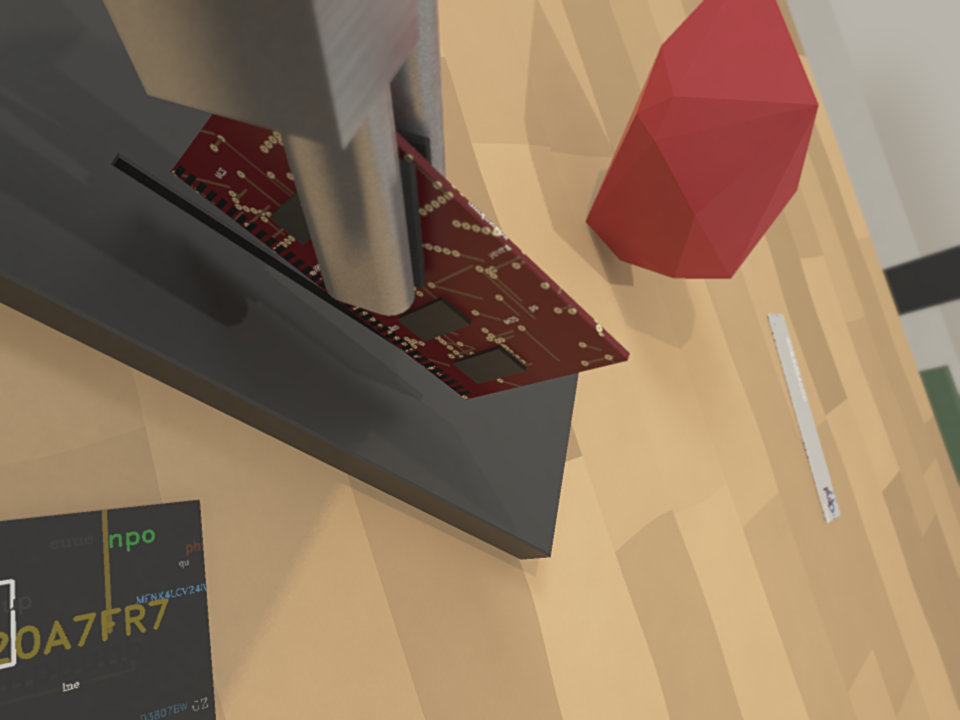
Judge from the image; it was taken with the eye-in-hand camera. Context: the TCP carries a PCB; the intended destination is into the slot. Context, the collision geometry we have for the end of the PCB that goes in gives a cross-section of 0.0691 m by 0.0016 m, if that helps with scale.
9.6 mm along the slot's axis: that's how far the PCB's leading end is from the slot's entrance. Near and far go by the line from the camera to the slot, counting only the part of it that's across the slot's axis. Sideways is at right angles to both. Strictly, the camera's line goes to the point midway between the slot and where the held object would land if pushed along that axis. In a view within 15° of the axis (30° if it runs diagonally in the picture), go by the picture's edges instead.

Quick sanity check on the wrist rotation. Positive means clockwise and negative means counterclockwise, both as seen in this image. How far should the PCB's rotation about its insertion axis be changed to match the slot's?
-7°

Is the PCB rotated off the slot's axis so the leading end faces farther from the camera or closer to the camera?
Farther

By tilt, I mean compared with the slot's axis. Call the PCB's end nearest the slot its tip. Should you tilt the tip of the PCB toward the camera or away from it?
toward
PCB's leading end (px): (336, 295)
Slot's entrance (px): (290, 271)
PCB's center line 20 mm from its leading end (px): (392, 264)
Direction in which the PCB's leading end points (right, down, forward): [-0.62, 0.19, 0.76]
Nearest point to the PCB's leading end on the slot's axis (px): (315, 254)
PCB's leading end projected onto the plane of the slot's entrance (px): (310, 311)
